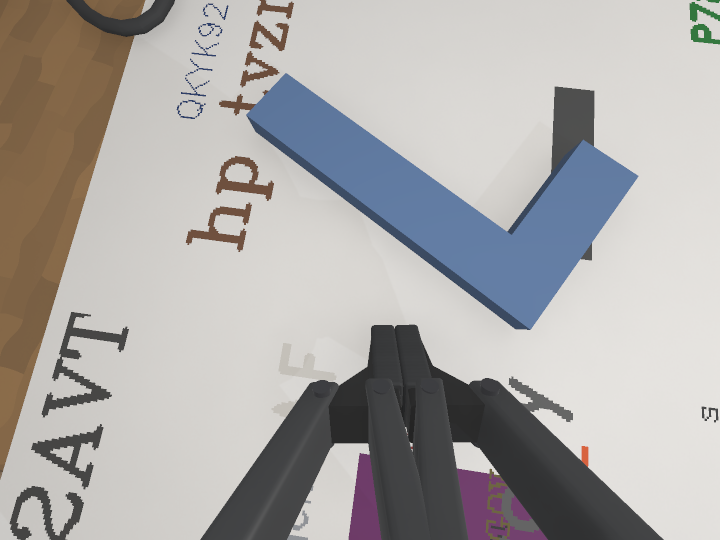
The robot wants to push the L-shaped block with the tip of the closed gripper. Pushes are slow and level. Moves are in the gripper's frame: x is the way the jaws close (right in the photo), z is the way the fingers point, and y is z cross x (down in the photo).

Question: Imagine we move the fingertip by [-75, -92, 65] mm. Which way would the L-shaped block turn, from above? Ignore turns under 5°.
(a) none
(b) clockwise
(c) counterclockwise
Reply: a

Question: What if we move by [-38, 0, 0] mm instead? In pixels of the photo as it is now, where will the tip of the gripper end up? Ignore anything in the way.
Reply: [286, 345]

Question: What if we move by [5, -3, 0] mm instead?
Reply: [408, 337]
